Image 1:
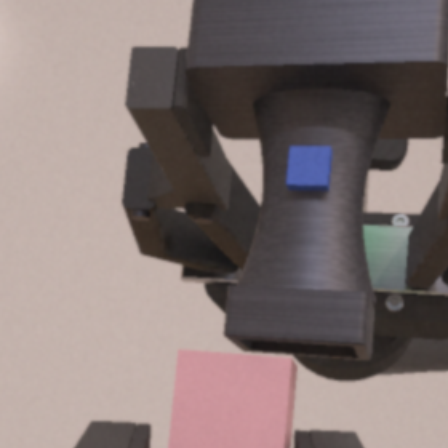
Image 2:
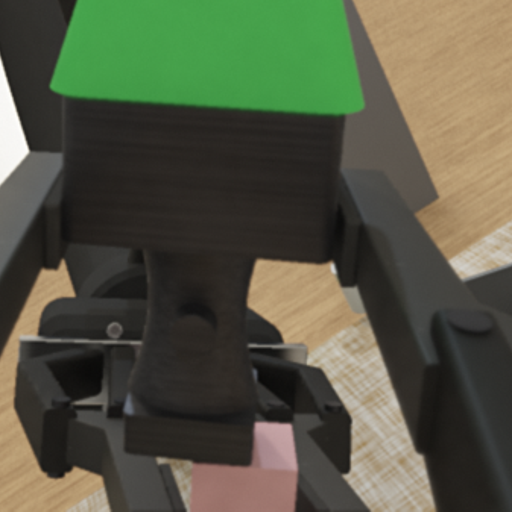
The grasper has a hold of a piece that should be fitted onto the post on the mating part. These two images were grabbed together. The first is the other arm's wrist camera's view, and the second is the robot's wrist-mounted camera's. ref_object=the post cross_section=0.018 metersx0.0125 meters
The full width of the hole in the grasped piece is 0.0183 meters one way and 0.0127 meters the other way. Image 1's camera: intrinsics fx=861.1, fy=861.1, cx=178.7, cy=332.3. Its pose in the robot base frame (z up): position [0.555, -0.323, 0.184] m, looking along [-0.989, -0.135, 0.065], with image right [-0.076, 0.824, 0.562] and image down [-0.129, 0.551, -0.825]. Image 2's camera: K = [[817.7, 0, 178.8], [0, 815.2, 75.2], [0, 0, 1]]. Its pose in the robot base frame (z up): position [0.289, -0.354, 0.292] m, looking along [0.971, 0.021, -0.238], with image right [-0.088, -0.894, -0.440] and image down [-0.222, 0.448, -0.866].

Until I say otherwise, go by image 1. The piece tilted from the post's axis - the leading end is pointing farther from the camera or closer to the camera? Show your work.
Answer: Leading end at (299, 348)
50 mm back along its center line: (324, 59)
If it were straight, that would be at (323, 55)
The difference has a component of 4.1 px farther from the camera
At about 2.66 px/mm, that's 4.1 / 2.66 = 1.5 mm
Its tail end leans asin(1.5 / 50) = 2° that way, so its leading end points closer to the camera
Final answer: Closer
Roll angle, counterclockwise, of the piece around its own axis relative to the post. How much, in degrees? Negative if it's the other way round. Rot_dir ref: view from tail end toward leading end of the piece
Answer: -4
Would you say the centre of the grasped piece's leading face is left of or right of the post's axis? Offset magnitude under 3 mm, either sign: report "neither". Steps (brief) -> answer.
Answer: Leading end at (299, 348), post at (239, 357)
Gap along the axis ≈ 2.3 mm
Pushed straight on, it lands at (297, 362)
Its miss has a component of 58.5 px right
Scale that way ≈ 6.19 px/mm
Offset = 58.5 / 6.19 = 9.5 mm
Final answer: Right
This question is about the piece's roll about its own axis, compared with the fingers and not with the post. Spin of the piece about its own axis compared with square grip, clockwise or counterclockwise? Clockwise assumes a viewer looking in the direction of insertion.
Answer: Clockwise
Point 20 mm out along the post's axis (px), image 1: (250, 238)
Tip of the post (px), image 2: (243, 443)
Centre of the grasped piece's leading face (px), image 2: (191, 429)
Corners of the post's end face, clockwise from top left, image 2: (194, 418), (291, 424), (297, 470), (192, 463)
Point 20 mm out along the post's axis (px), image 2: (250, 342)
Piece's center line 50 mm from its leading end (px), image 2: (204, 166)
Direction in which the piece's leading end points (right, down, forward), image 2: [-0.04, 0.97, 0.25]
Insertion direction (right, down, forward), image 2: [-0.04, 0.97, 0.22]
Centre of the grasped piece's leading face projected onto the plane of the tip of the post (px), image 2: (190, 440)
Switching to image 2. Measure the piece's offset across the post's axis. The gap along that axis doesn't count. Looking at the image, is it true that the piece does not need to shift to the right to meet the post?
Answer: No
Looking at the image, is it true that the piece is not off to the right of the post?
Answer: Yes
